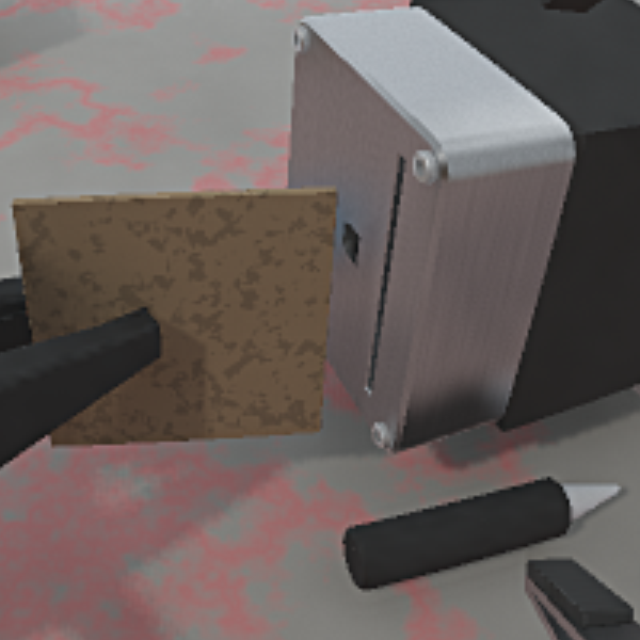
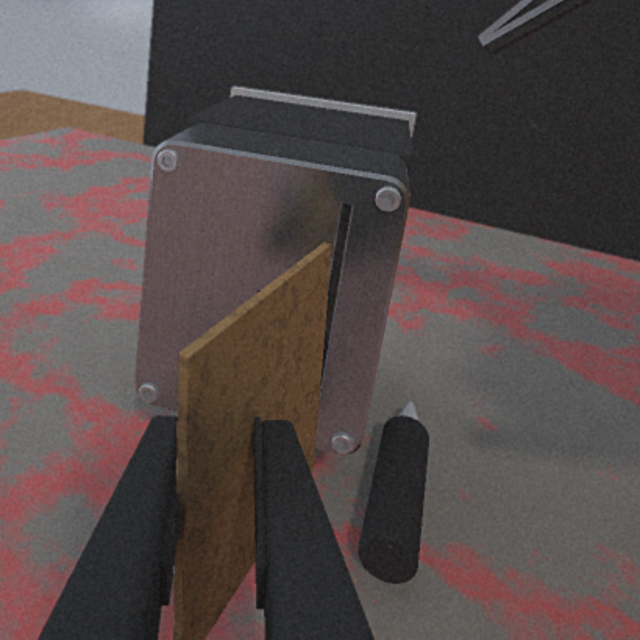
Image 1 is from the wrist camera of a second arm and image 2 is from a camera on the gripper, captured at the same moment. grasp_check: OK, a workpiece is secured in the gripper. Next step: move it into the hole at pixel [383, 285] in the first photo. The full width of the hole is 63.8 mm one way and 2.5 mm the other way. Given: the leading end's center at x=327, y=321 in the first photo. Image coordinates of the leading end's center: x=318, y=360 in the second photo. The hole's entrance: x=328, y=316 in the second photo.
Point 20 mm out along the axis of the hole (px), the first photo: x=296, y=306
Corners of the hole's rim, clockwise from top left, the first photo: x=398, y=155, x=404, y=161, x=370, y=393, x=366, y=386
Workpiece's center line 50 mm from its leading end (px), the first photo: x=90, y=332
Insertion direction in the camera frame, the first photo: [0.90, -0.21, 0.39]
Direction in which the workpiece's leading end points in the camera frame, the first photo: [0.98, -0.04, 0.19]
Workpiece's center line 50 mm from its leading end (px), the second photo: x=217, y=480
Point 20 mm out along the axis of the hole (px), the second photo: x=319, y=353
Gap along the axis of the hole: 12.4 mm
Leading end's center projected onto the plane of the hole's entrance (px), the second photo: x=324, y=337
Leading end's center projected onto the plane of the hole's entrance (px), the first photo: x=379, y=308
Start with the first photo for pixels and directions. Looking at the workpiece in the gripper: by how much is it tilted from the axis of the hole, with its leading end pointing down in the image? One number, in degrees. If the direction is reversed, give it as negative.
11
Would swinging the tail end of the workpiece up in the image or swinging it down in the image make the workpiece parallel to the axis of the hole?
Down
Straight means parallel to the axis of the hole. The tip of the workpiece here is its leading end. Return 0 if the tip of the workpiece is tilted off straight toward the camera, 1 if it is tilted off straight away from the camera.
0
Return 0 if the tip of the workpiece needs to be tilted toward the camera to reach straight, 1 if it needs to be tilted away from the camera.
1
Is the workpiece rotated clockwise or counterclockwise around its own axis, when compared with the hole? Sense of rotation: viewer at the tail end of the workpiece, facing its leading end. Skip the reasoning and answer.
Counterclockwise
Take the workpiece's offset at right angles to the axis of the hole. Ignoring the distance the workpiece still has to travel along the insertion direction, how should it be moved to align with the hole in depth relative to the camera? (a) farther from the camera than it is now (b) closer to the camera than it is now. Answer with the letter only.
b
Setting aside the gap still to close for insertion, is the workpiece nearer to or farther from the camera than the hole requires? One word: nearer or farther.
farther
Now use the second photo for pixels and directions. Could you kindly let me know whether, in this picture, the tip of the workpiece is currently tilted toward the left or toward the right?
The tip is tilted toward the right.
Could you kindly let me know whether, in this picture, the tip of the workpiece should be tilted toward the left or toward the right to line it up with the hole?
The tip should be tilted toward the left.
